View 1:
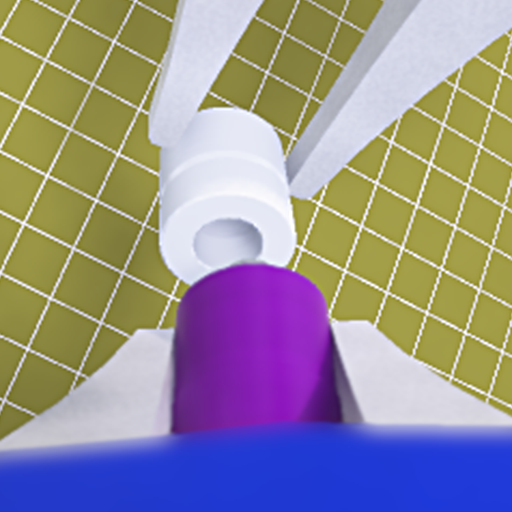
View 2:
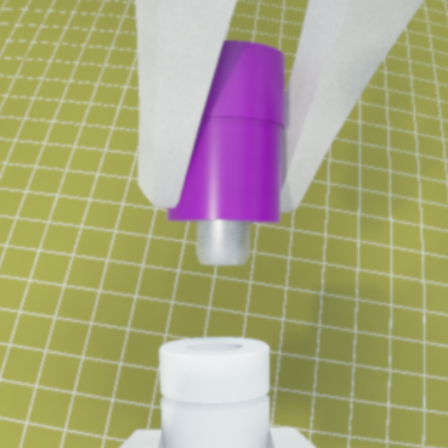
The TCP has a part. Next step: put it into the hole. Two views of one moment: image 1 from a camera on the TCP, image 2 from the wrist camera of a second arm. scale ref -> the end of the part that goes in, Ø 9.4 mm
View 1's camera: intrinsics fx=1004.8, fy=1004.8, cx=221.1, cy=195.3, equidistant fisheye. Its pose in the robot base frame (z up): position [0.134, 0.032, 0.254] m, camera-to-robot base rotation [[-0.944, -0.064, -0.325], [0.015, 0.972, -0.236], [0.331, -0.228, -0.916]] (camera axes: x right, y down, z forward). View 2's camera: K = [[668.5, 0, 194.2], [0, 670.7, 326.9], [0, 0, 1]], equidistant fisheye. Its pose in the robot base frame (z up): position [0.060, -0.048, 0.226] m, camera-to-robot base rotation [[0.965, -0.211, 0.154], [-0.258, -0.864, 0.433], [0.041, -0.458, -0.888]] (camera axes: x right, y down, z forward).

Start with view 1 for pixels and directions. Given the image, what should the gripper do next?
Swing the part's back end 2.0° right, pivoting on its tip. Shift the part 2.8 mm left and 7.9 mm away from the camera. Then slide it straight in.
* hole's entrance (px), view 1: (228, 245)
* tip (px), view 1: (250, 279)
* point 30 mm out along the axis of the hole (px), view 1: (239, 397)
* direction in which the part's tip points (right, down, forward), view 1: [-0.01, -0.63, 0.78]
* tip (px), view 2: (222, 264)
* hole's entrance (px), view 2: (214, 345)
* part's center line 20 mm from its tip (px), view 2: (224, 150)
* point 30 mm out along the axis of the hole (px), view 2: (211, 187)
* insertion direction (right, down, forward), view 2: [0.02, 0.99, 0.14]
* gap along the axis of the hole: 15.9 mm
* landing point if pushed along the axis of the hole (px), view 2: (224, 353)
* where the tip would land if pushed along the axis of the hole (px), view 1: (243, 204)
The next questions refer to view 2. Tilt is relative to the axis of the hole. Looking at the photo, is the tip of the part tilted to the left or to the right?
To the left.
